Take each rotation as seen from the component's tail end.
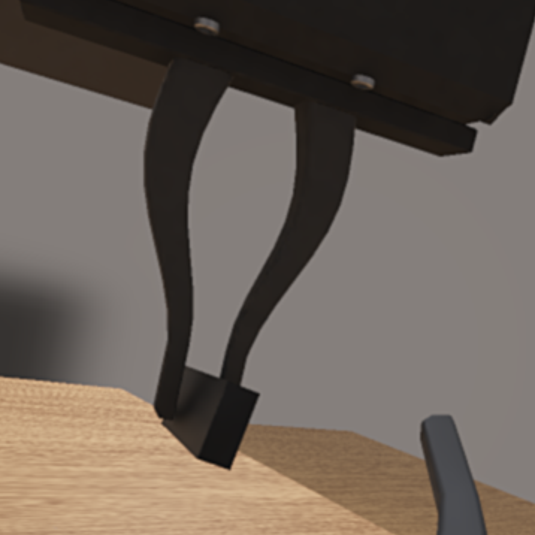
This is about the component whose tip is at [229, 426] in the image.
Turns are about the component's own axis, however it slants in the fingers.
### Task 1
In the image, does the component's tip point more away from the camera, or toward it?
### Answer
toward

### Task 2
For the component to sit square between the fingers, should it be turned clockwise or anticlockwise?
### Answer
clockwise
